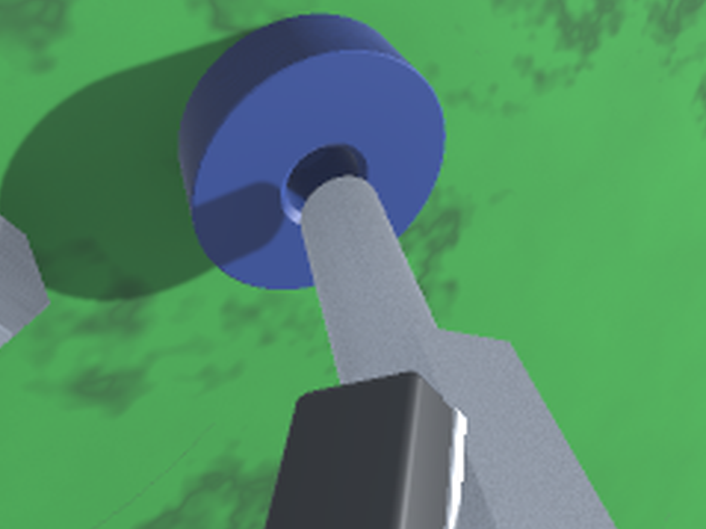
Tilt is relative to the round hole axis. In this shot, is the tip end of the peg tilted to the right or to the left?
It's tilted to the right.

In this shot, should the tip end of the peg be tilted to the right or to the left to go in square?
It should be tilted to the left.

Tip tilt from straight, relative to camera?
5° away from the camera.
